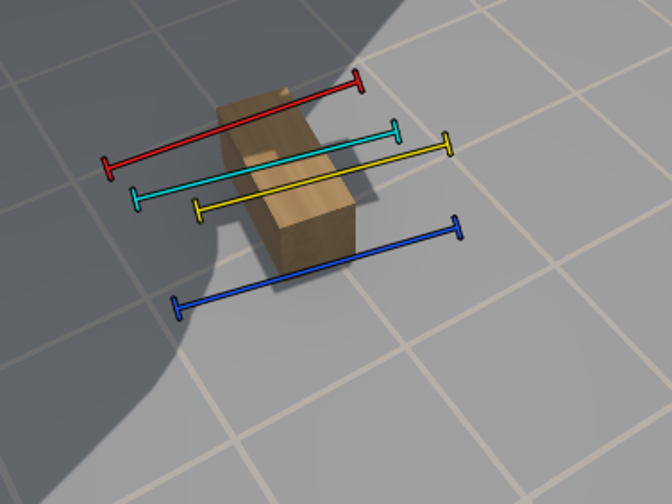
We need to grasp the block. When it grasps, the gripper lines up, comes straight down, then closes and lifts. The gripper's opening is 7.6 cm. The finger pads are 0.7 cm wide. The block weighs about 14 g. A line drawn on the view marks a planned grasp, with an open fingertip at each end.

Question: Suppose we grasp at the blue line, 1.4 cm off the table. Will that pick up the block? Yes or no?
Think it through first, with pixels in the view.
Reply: Open fingertips: [176, 308] and [457, 227]
Way in: clear.
Between the pads: nothing. They close 0.5 cm to the side of it.
Answer: No
